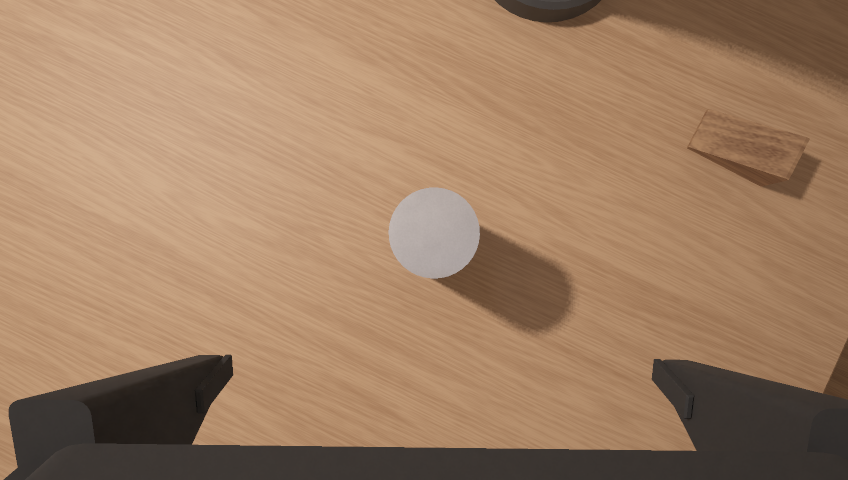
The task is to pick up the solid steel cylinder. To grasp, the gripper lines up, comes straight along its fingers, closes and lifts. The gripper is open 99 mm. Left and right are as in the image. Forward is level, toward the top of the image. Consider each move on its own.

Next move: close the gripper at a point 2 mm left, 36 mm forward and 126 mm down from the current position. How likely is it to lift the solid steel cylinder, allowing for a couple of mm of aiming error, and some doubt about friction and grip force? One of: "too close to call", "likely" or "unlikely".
likely

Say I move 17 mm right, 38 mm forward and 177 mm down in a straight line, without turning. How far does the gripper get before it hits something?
About 167 mm

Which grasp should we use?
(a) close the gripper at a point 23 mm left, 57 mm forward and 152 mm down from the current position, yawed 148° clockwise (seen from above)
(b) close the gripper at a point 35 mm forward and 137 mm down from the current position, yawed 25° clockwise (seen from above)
(b)

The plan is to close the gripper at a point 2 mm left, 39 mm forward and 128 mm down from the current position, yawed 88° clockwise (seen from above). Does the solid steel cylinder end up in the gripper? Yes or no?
Yes

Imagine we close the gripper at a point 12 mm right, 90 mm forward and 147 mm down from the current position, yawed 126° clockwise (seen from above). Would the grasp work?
No.

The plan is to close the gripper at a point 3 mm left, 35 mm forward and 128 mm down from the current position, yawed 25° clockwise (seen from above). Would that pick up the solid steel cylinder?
Yes.
